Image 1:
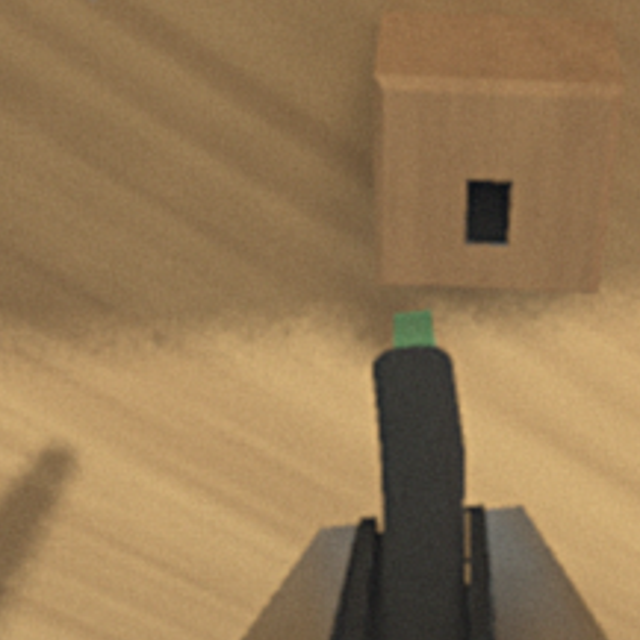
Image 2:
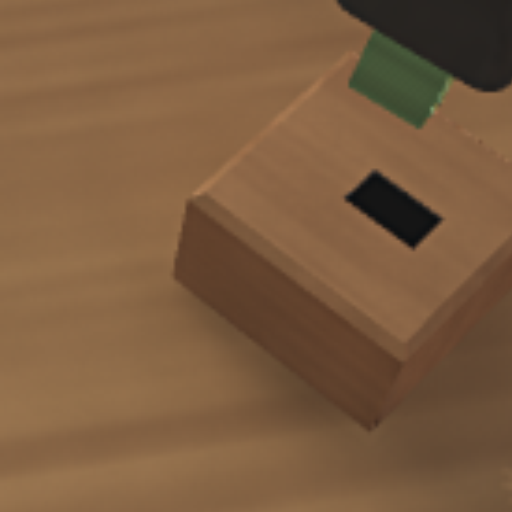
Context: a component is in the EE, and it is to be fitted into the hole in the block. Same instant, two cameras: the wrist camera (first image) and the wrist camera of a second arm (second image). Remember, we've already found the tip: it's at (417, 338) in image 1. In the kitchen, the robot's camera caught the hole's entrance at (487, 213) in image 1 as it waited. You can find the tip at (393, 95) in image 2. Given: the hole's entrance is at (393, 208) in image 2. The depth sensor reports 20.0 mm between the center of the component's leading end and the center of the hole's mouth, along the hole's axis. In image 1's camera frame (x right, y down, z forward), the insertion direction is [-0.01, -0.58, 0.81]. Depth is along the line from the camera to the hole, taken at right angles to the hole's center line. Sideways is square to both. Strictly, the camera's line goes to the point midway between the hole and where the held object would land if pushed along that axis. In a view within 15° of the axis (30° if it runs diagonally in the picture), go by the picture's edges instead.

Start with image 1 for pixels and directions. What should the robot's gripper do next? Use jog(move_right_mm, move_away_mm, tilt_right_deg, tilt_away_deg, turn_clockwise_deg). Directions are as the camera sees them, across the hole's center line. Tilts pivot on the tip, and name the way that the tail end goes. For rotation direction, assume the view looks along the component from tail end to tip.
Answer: jog(5.7, 1.1, -4, -4, 8)
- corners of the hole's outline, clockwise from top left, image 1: (468, 180), (511, 182), (506, 245), (465, 243)
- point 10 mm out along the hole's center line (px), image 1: (488, 277)
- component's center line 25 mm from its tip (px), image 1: (428, 604)
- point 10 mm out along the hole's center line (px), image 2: (421, 138)
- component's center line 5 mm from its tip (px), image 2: (415, 51)
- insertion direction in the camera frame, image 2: [0.02, 0.43, 0.90]
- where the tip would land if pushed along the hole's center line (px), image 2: (340, 243)
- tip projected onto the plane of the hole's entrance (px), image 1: (426, 201)
